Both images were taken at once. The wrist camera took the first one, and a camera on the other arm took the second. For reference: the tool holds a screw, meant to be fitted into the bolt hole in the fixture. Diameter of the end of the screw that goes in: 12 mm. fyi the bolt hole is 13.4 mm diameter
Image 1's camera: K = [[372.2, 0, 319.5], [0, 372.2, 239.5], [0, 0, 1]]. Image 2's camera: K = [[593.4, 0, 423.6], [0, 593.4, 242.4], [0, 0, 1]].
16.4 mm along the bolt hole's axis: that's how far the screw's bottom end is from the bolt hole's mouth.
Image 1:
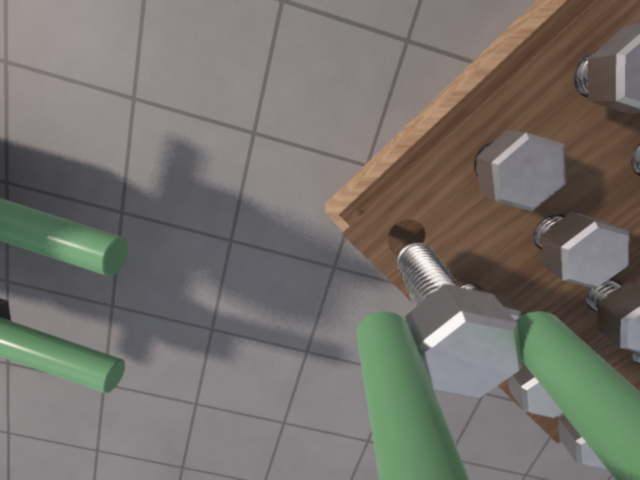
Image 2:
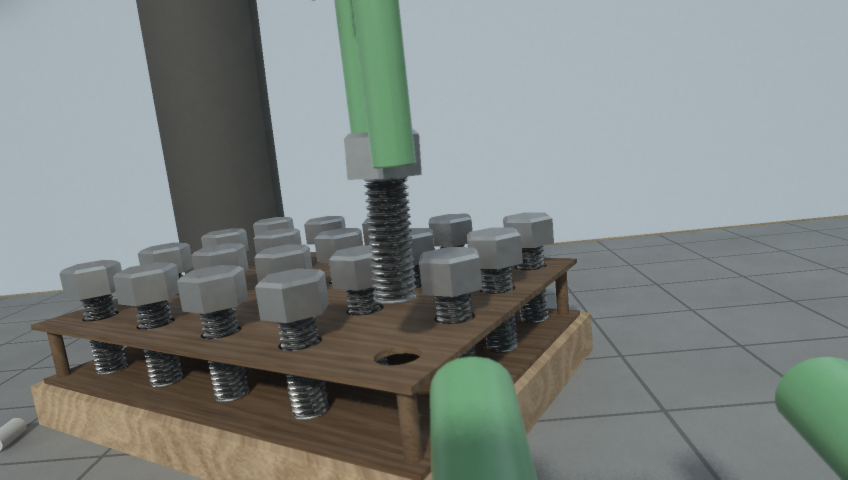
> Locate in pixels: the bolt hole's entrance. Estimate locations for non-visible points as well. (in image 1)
(407, 238)
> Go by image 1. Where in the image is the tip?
(416, 260)
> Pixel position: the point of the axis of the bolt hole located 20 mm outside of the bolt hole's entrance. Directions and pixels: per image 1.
(422, 261)
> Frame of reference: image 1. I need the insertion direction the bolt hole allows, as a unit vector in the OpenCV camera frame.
[0.00, -0.34, 0.94]
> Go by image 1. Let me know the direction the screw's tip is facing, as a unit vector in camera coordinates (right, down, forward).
[0.00, -0.38, 0.93]
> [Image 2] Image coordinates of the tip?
(395, 298)
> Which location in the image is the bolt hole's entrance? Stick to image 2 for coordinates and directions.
(397, 355)
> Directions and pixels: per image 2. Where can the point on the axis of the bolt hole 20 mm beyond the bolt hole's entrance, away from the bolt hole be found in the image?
(389, 285)
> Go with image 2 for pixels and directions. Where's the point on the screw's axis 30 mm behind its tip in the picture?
(386, 187)
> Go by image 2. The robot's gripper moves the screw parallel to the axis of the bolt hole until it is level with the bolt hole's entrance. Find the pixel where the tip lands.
(401, 356)
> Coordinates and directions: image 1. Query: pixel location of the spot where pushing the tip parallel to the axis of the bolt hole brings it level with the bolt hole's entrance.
(404, 241)
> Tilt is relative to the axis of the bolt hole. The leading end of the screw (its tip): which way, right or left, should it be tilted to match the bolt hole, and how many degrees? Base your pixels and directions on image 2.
Right, 2°
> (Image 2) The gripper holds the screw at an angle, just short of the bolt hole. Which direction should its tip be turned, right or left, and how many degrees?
Right, 2 degrees
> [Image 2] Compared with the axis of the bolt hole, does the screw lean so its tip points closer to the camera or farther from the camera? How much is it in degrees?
0 degrees
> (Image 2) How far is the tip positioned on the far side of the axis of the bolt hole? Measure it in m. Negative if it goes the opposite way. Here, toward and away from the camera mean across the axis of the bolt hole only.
-0.0007
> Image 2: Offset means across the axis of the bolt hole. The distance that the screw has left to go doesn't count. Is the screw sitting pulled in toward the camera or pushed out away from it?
Pulled in toward the camera, 0.7 mm.
